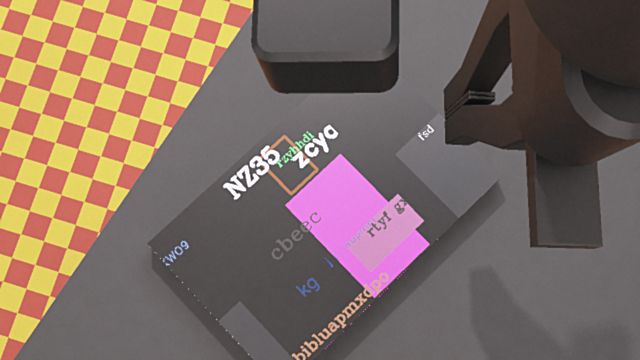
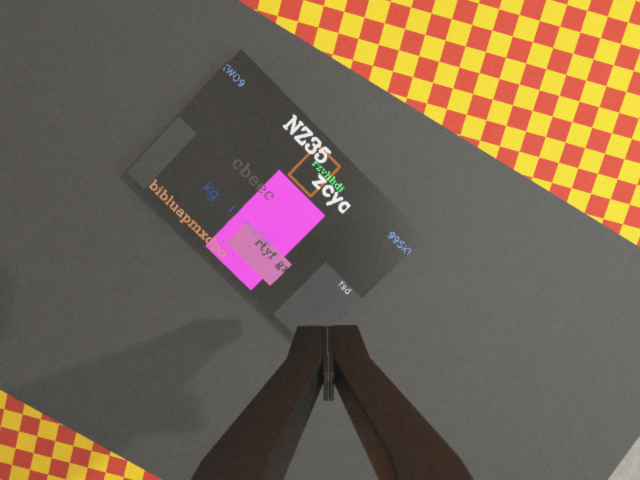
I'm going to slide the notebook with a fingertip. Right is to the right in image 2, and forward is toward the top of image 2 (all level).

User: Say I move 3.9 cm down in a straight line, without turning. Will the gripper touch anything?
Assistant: No.
